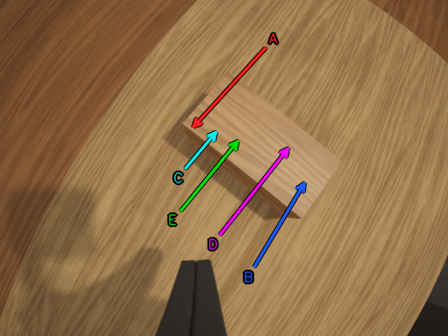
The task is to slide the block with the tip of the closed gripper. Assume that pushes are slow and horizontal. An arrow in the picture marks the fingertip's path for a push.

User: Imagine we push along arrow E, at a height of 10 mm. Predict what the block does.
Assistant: It slides, and turns clockwise by about 25° (seen from above).
